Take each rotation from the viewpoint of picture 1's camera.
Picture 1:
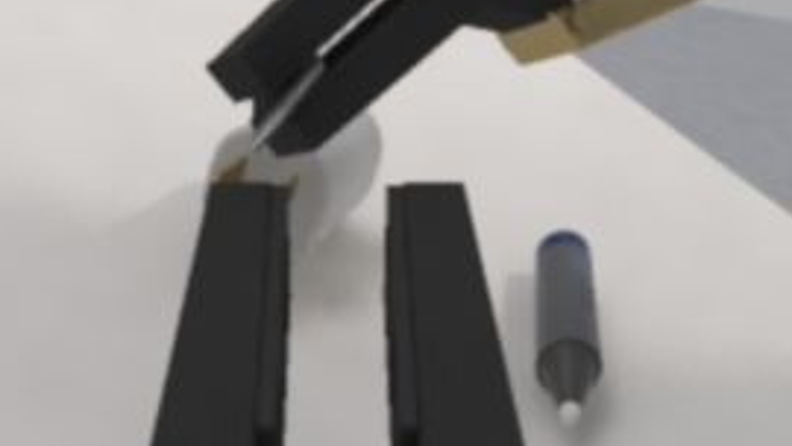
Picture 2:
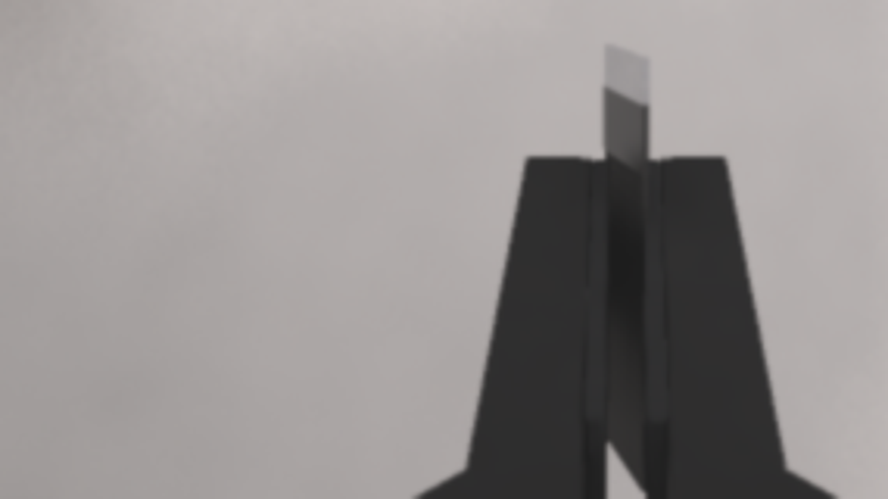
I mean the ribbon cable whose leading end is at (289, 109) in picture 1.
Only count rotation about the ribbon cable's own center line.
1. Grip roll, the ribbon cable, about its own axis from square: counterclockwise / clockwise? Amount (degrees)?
counterclockwise, 14°
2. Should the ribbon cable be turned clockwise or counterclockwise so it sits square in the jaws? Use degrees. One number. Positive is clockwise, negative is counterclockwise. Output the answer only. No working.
14
